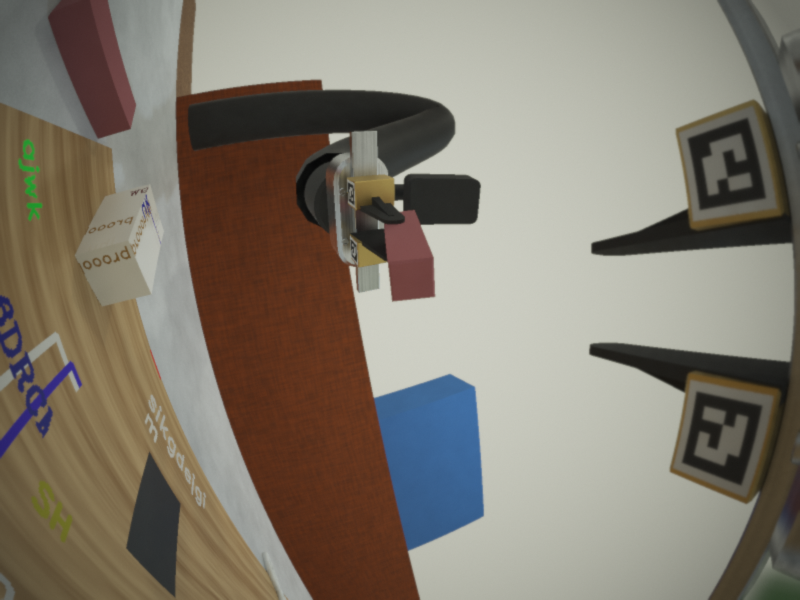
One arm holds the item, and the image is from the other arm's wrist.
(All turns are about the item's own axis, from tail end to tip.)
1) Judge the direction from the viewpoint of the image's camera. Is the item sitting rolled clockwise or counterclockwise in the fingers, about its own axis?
Counterclockwise
